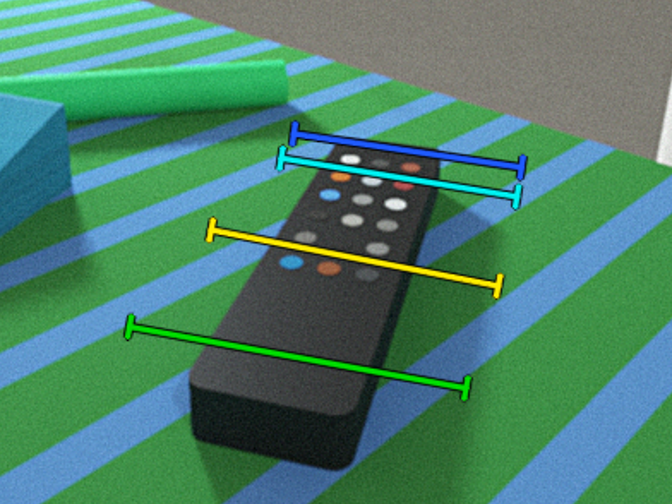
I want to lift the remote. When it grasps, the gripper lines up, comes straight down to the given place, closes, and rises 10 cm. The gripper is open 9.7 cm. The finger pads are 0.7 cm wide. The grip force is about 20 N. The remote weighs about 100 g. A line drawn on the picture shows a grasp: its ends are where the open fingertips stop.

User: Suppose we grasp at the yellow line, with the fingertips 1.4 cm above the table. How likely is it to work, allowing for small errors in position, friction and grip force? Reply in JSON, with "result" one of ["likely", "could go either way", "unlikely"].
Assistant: {"result": "likely"}
